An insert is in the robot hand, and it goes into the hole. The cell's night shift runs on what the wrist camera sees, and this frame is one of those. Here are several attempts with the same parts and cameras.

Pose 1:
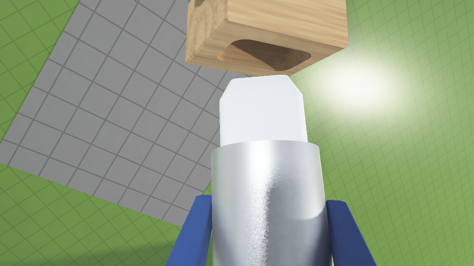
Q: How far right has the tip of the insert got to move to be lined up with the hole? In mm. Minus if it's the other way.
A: +2
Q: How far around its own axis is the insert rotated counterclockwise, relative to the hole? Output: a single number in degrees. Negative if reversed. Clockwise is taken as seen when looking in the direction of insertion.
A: +32
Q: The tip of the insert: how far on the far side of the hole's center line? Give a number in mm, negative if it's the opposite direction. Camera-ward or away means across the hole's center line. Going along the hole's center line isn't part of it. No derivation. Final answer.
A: -1
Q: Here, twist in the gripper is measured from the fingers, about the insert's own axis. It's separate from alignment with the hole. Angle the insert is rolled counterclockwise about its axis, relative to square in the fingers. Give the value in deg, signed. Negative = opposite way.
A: 0
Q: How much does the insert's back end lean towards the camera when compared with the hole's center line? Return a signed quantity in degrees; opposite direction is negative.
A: +5
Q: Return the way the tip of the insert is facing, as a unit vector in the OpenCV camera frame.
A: [-0.01, -0.95, 0.32]

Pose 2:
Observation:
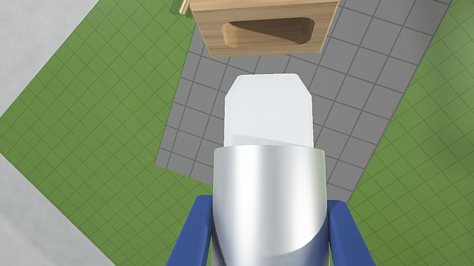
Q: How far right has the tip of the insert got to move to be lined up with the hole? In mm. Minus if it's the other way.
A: 0
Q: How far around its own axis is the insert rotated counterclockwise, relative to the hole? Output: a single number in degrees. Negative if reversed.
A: 0
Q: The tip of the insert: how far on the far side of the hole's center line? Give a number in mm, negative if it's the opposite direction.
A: 0
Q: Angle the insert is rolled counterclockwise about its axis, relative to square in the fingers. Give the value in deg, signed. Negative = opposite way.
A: 0
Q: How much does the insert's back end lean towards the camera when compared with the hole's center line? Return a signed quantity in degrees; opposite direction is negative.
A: 0
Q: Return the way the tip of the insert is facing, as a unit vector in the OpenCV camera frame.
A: [0.04, -0.97, 0.23]

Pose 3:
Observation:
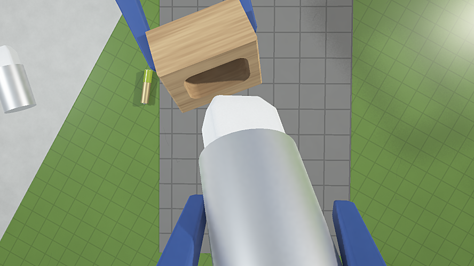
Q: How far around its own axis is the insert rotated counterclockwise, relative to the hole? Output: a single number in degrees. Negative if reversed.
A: -25
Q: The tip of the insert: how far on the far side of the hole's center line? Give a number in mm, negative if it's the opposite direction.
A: -15
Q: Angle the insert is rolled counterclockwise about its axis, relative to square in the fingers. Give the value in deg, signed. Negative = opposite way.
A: -18
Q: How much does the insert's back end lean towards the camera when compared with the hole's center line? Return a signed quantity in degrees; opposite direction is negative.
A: +15
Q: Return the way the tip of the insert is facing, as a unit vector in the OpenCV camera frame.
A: [-0.12, -0.74, 0.67]

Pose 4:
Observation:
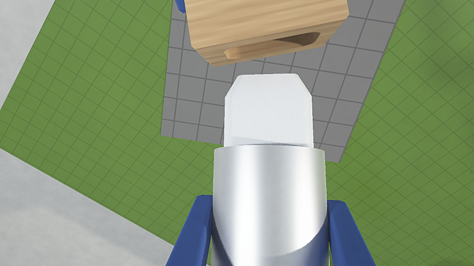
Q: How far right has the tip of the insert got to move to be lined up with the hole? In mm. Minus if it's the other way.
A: +3
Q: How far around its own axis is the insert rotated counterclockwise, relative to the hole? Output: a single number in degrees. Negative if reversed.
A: -1
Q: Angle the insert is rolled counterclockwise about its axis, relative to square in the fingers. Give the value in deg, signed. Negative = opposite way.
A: 0
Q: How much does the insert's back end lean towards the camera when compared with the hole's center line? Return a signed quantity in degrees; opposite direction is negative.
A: +13
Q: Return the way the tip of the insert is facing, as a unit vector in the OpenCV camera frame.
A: [0.04, -0.97, 0.23]

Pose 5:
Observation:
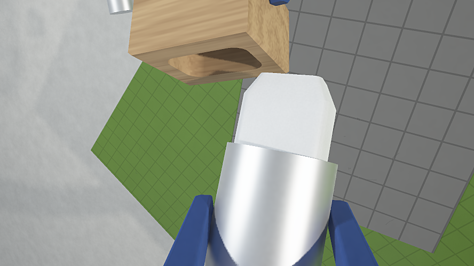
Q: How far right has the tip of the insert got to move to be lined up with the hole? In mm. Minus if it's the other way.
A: -30
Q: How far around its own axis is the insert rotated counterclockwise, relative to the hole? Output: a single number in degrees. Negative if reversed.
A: -2
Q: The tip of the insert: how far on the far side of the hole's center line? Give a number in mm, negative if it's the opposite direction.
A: -6
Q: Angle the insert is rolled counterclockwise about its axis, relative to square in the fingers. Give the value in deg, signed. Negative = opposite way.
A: +19
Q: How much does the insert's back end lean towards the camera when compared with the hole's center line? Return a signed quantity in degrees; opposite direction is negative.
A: -5
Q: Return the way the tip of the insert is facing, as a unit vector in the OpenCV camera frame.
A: [0.21, -0.97, 0.11]

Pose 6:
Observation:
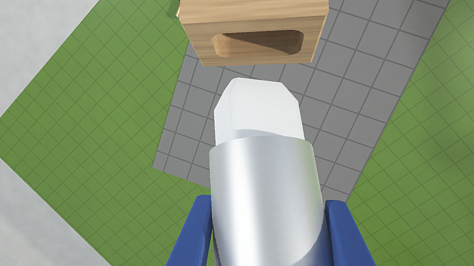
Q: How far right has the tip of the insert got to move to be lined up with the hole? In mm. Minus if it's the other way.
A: +2
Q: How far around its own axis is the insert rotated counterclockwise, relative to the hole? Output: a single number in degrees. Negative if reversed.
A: -27
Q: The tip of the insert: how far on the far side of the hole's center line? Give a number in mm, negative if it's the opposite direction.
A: +7
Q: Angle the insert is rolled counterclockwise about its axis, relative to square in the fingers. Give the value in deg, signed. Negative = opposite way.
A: -26
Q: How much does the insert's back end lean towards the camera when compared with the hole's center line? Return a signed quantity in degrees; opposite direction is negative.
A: +11
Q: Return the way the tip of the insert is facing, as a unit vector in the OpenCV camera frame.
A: [-0.04, -0.91, 0.42]
